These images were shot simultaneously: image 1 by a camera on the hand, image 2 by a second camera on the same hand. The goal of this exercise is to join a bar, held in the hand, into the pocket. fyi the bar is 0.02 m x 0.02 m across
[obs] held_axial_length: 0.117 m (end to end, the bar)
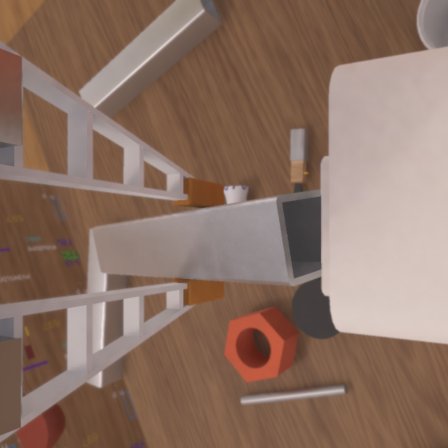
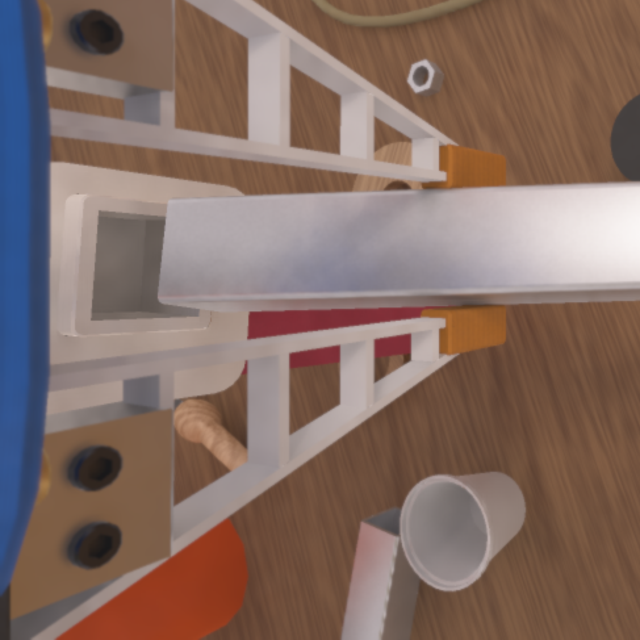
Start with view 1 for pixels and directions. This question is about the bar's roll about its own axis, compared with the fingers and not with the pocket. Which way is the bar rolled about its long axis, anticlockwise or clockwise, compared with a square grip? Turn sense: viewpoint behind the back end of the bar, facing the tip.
clockwise
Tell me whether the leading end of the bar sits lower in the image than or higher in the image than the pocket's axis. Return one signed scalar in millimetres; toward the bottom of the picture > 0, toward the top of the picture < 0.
+2.0
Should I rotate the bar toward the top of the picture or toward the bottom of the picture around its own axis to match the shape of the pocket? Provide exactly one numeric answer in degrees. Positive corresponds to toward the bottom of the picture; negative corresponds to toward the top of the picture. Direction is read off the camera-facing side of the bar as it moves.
-7
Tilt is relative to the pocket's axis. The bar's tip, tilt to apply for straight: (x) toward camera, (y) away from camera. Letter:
y
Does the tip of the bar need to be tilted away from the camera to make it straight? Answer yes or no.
yes
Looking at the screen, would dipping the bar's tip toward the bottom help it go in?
Yes
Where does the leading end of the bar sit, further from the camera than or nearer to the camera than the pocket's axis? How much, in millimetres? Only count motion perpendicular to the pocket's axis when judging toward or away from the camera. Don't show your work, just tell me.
3.8 mm further
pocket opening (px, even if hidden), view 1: (343, 225)
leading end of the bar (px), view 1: (314, 234)
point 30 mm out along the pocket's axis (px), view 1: (226, 225)
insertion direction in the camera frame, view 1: [0.91, 0.01, -0.42]
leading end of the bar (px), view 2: (199, 257)
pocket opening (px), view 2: (152, 266)
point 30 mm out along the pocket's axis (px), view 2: (257, 271)
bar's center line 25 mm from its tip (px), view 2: (322, 254)
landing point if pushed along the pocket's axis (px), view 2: (171, 257)
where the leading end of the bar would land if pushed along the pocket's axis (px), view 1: (349, 234)
